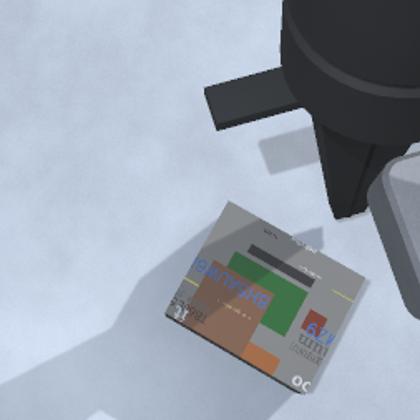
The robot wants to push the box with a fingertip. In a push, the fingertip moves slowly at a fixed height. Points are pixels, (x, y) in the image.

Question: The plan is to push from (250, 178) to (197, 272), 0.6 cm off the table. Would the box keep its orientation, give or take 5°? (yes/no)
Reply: no

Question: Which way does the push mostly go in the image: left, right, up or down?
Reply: down
